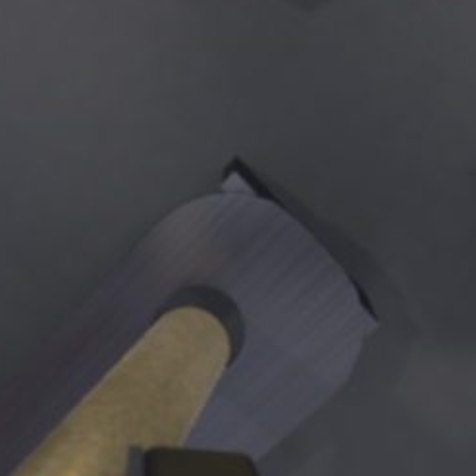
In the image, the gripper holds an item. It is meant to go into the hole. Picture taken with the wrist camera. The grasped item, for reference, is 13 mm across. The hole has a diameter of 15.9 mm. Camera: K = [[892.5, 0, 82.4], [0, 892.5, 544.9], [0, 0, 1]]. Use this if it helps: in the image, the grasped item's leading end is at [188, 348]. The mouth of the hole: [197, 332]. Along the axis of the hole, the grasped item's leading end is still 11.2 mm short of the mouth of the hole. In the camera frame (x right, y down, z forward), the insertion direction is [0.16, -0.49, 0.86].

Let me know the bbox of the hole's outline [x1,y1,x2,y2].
[150, 285, 244, 377]

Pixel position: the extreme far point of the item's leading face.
[180, 387]

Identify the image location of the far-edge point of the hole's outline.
[188, 376]

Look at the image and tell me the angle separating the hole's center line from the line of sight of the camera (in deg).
16 deg

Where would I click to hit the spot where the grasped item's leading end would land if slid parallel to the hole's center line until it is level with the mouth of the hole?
[192, 329]

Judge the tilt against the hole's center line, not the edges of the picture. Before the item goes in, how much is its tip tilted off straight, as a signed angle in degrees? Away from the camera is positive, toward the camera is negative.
+2°

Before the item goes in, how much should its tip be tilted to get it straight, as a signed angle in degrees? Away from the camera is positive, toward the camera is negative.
-2°

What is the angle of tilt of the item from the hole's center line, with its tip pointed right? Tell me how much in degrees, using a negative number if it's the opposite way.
7

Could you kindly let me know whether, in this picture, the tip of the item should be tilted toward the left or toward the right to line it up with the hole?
The tip should be tilted toward the left.

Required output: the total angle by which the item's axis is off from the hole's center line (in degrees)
8 deg
